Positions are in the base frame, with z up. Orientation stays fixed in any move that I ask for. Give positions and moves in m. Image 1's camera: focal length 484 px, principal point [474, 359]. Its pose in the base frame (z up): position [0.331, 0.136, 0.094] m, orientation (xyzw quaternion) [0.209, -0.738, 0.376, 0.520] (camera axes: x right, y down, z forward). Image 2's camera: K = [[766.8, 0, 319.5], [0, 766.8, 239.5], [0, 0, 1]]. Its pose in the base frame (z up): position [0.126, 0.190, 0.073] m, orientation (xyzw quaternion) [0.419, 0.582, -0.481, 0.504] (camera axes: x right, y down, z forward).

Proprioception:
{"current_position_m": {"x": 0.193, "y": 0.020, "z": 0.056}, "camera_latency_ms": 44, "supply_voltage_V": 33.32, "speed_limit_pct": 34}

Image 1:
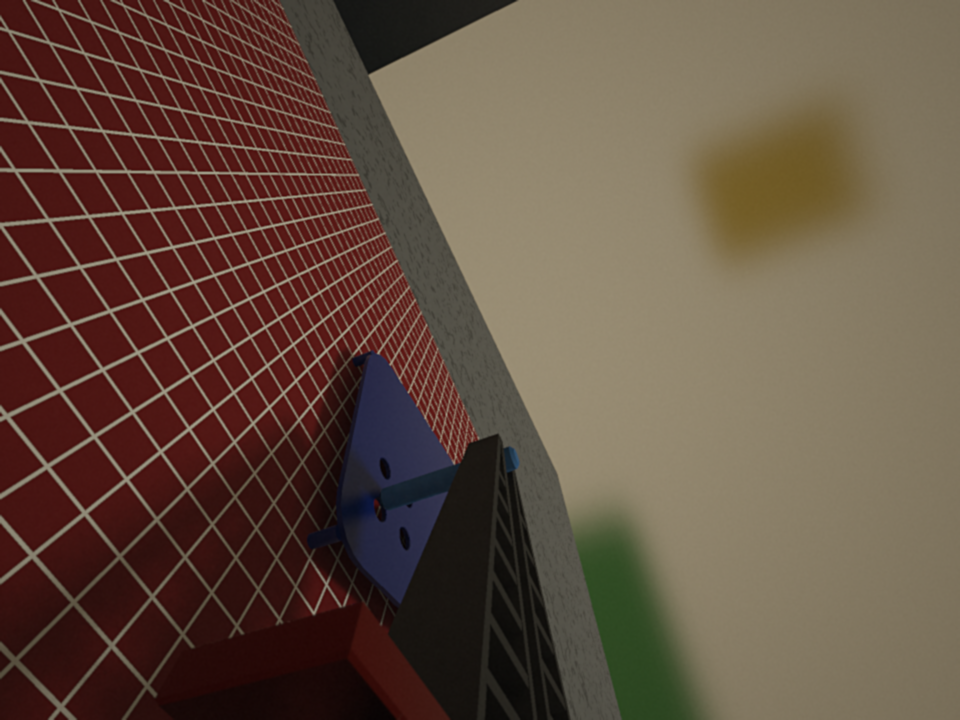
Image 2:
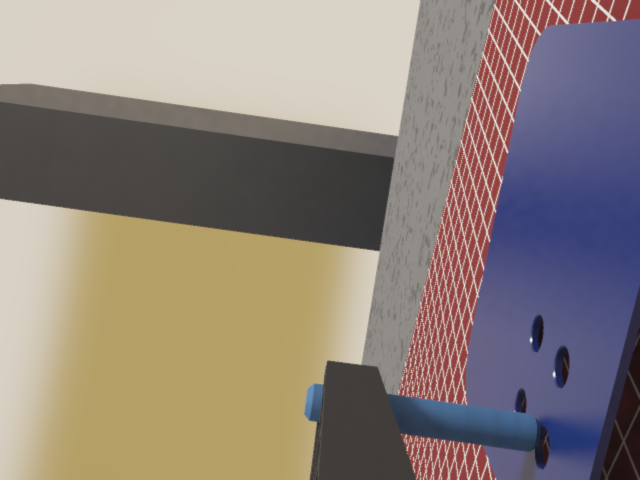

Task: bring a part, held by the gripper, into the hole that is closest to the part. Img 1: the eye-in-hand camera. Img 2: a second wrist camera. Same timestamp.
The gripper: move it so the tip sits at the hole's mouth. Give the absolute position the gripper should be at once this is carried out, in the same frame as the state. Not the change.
{"x": 0.194, "y": 0.025, "z": 0.056}

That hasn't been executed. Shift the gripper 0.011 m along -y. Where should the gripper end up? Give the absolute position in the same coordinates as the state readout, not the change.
{"x": 0.193, "y": 0.009, "z": 0.056}
